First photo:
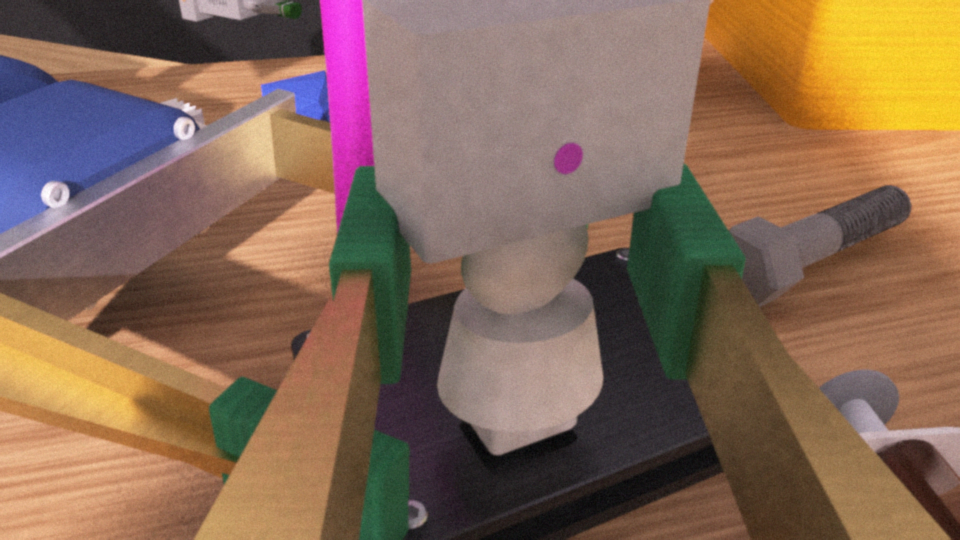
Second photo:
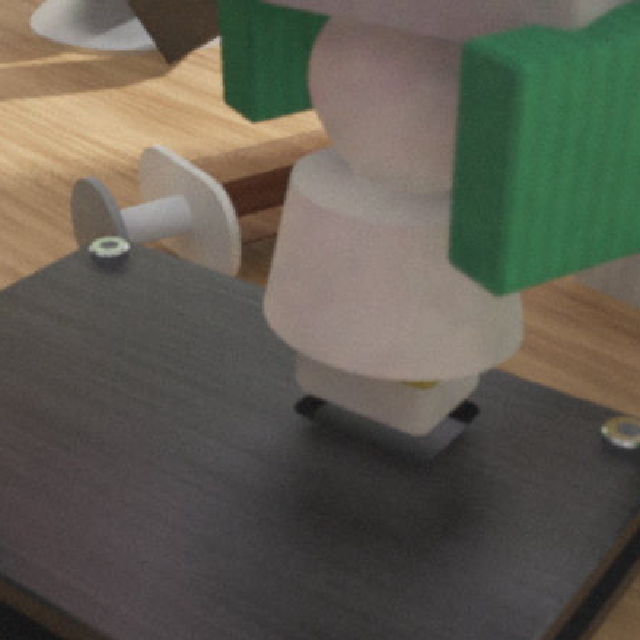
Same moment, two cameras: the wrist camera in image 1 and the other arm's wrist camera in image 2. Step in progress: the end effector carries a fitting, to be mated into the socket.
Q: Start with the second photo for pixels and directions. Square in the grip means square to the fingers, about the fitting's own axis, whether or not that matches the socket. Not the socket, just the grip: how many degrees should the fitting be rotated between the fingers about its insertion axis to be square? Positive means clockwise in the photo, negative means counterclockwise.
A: 25°
